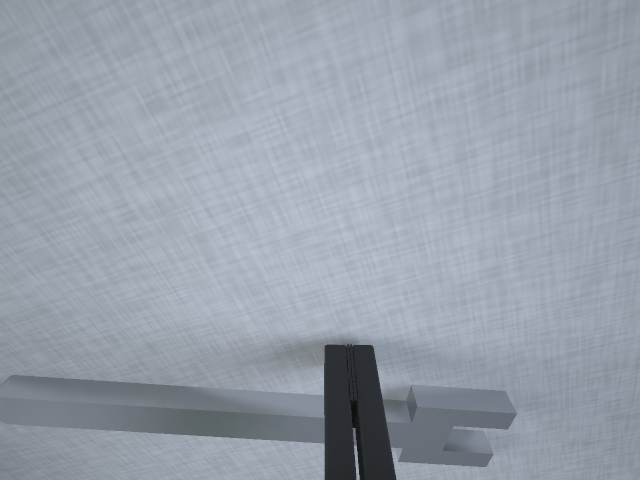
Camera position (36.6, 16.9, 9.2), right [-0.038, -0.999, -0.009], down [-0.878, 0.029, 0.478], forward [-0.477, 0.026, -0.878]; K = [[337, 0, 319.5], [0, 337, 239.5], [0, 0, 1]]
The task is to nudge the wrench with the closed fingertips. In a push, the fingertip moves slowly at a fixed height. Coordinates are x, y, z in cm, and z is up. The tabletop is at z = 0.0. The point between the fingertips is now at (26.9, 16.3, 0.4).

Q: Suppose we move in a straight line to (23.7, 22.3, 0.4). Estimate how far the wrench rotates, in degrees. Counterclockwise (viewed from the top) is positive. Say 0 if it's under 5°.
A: 10
